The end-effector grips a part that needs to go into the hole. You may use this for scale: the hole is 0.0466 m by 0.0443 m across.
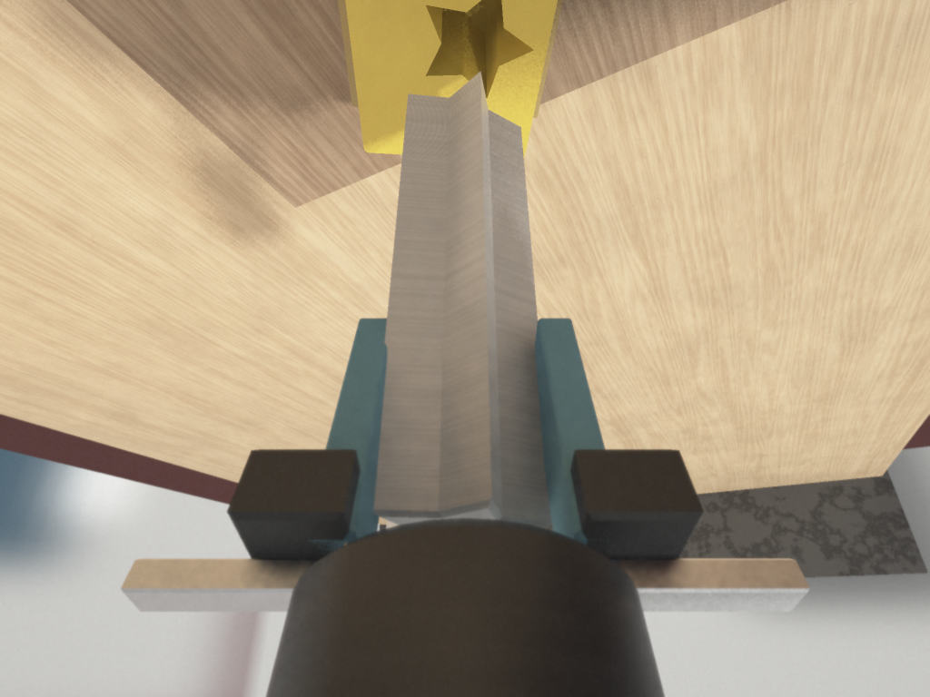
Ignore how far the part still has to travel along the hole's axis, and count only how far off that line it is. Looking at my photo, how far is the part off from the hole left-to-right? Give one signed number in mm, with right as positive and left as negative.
-6 mm
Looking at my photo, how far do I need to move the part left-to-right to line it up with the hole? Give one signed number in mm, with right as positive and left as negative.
+6 mm
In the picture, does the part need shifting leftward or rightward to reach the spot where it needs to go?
It needs shifting rightward.
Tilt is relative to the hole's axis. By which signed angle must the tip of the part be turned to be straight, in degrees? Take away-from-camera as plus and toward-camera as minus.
-2°
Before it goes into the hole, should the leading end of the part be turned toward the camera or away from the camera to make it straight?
toward
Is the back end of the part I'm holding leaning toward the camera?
Yes.
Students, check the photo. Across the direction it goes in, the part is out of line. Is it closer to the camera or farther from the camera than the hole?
Farther
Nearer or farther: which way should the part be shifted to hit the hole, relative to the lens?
Nearer
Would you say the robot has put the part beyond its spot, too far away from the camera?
Yes
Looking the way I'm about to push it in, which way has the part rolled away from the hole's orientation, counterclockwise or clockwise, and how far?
Counterclockwise, 4°.
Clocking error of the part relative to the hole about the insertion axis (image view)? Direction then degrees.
CCW 4 deg
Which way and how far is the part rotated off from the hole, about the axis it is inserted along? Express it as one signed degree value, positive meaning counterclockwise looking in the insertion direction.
+4°
